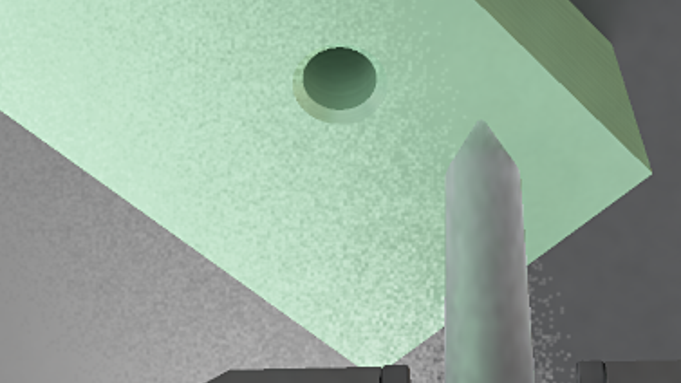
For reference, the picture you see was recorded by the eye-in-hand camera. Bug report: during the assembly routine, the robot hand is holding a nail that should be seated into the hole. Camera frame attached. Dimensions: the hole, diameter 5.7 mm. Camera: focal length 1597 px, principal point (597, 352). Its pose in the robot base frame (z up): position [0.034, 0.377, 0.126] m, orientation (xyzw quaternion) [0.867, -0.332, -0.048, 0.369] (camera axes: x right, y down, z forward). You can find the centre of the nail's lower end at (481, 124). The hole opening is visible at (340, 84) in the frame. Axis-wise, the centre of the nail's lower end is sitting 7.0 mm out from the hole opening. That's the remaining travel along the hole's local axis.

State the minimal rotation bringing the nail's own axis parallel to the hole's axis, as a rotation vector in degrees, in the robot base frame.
[7, 1, 0]
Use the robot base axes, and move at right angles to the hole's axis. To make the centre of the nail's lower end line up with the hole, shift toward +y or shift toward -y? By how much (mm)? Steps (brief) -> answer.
Move to the right ≈ -10.1 mm, along [0.81, -0.59, 0.00]
Move further from the camera ≈ -0.3 mm, along [-0.59, -0.81, 0.00]
y: -10.1 × -0.59 + -0.3 × -0.81 = 6.2 mm
Final answer: +y, 6.2 mm
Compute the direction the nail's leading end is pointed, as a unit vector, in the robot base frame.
[0.01, -0.12, -0.99]
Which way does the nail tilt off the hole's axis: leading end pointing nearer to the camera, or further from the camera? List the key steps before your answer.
If it were straight, the nail would be seen about 35° from end-on
It's seen about 30° from end-on
Its back end leans 35 - 30 = 5° nearer to the camera, so its leading end points further from the camera
Final answer: further
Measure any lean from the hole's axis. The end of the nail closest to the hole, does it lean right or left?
It leans right.
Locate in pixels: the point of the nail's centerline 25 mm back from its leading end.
(487, 325)
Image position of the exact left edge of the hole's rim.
(303, 89)
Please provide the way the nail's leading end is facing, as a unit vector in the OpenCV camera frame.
[-0.07, -0.61, 0.79]
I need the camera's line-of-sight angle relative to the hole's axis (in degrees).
33°
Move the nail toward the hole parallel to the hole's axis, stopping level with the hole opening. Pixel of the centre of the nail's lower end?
(471, 73)
